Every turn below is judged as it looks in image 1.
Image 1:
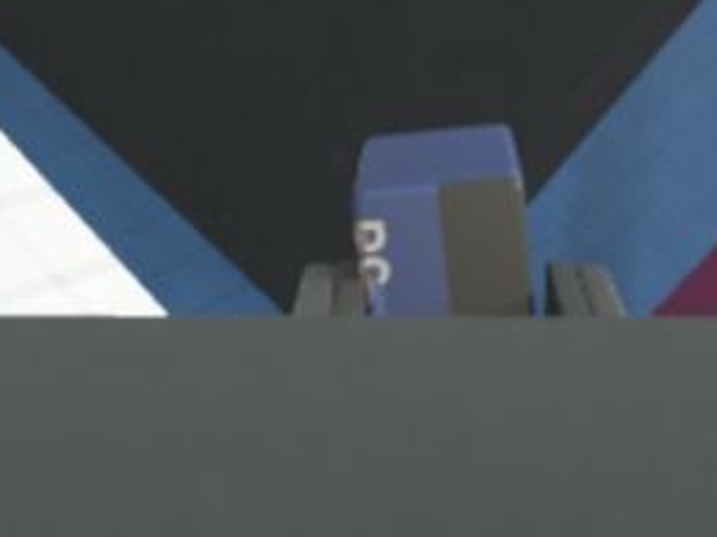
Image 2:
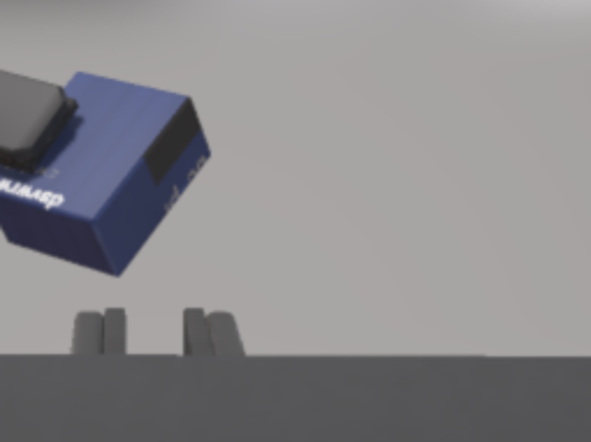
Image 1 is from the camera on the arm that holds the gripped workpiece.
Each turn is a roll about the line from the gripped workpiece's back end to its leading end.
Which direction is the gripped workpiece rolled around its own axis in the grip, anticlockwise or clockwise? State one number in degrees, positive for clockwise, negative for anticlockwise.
-7
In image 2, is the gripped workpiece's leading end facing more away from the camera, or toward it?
Toward
